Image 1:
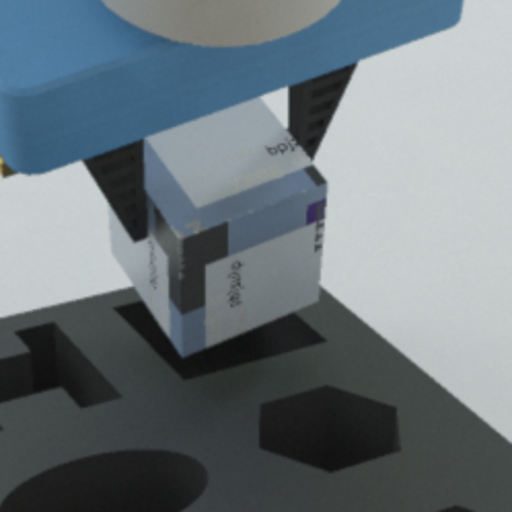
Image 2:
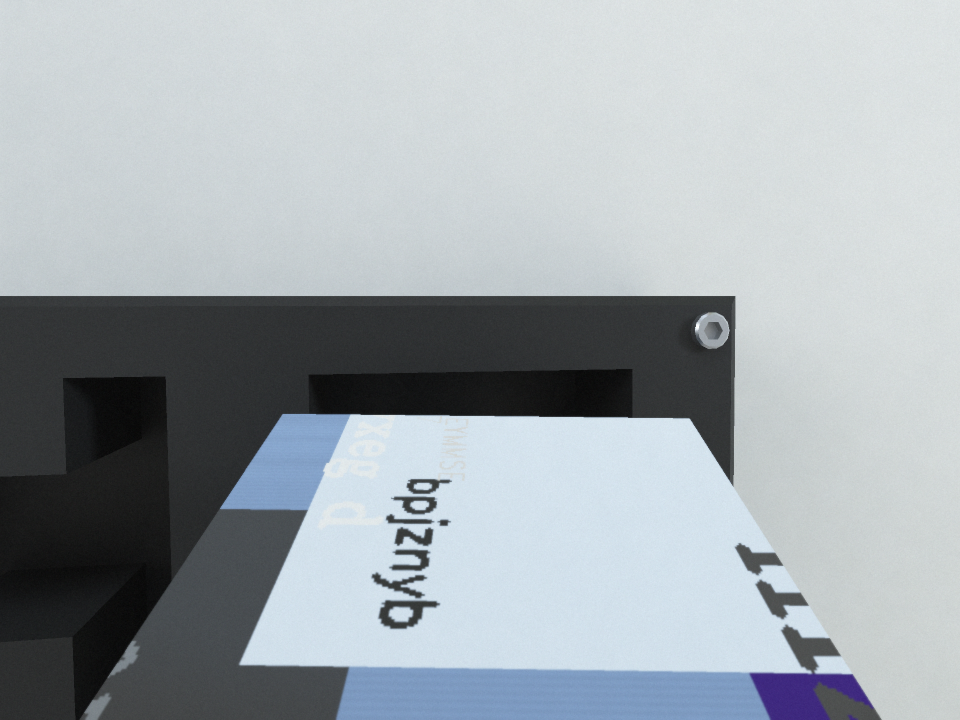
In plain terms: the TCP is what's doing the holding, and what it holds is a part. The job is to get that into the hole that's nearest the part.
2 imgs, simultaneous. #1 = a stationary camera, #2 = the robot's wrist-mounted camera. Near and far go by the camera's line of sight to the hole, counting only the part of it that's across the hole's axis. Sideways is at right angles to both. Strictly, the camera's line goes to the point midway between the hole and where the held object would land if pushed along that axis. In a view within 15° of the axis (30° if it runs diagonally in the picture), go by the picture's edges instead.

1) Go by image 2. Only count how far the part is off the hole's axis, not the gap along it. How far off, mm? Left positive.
2.0 mm
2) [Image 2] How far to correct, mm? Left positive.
-2.0 mm
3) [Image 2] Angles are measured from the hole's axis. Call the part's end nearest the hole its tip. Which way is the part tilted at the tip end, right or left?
Right
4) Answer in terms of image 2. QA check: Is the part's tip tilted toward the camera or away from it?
The tip is tilted 13° toward the camera.
